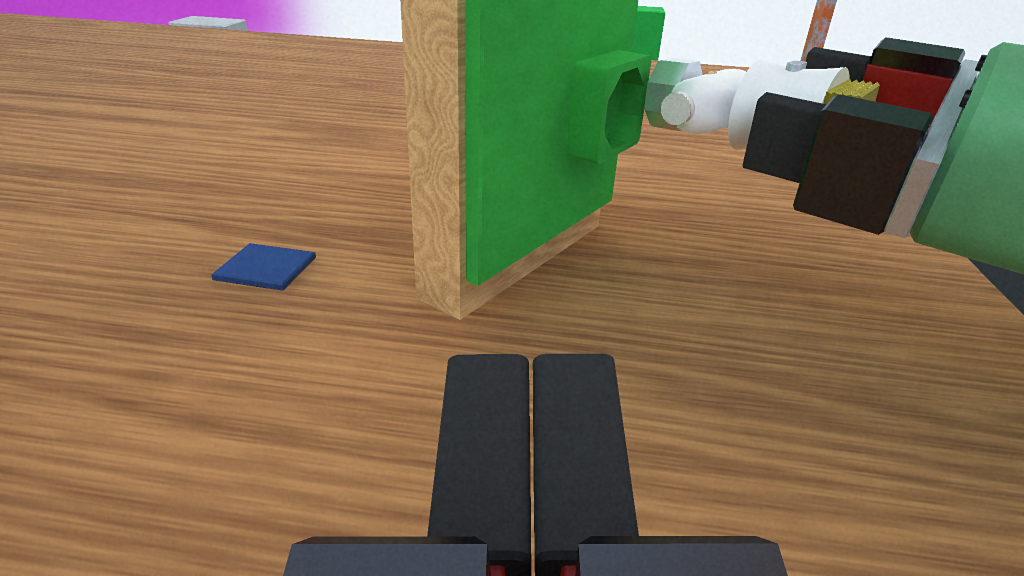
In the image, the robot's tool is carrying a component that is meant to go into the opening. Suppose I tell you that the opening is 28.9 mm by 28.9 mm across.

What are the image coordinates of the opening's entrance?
[624, 109]

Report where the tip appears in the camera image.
[659, 91]

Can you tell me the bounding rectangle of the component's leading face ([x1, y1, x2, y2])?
[644, 59, 672, 123]

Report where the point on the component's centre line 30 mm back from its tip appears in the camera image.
[733, 102]

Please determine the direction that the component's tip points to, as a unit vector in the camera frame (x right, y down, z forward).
[-0.80, -0.29, 0.52]

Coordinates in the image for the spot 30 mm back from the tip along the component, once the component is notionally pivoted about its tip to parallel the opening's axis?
[732, 107]

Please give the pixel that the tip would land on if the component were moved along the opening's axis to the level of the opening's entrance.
[651, 90]

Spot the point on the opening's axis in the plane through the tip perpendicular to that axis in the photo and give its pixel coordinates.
[632, 111]

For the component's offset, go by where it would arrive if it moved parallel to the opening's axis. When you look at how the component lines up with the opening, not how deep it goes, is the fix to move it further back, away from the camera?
No

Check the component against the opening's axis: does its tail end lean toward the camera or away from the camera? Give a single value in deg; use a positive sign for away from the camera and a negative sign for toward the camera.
-1.0

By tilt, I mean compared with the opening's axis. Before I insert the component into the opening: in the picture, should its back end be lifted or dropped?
Dropped

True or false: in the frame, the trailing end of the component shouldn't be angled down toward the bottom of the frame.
False

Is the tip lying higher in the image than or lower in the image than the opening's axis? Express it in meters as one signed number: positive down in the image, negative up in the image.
-0.0089

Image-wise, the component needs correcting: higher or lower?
Lower
